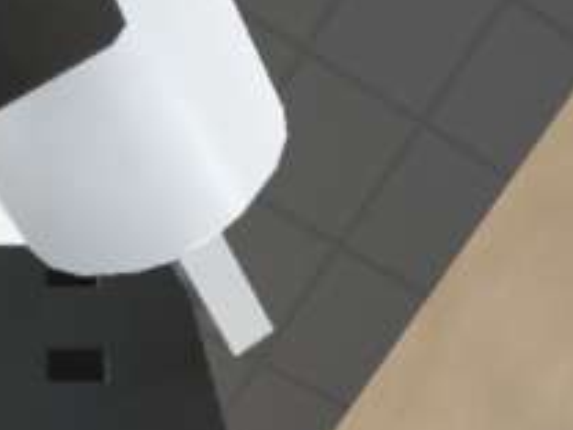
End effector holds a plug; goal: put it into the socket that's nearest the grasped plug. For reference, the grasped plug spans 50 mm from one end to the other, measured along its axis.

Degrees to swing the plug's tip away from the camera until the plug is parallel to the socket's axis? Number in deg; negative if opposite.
-22
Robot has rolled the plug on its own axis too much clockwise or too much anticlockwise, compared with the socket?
anticlockwise
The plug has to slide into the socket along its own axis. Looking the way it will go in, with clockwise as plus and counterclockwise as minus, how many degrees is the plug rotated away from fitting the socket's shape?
-18°
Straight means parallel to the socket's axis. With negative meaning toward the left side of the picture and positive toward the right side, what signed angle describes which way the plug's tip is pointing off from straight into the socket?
+25°
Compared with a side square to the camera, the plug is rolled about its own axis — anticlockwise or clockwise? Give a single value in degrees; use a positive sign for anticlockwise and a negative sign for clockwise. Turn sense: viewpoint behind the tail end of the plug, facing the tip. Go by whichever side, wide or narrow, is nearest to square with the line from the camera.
7
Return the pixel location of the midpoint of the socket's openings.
(74, 313)
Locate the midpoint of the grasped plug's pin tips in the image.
(186, 267)
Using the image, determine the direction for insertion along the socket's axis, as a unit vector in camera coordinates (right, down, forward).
[0.00, 0.95, 0.31]
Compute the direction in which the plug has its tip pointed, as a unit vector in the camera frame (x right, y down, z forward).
[0.45, 0.70, 0.56]
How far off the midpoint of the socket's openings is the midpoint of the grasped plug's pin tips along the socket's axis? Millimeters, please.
4.9 mm
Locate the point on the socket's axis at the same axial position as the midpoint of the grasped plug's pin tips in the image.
(74, 266)
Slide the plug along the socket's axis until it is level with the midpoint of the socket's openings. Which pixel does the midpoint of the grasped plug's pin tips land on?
(184, 314)
